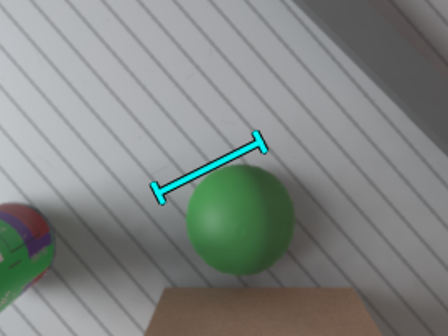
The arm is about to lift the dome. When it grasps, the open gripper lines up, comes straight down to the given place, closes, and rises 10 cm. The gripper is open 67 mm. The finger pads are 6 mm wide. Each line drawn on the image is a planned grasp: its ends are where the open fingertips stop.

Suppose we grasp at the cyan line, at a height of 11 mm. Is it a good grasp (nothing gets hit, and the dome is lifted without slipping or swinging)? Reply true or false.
false
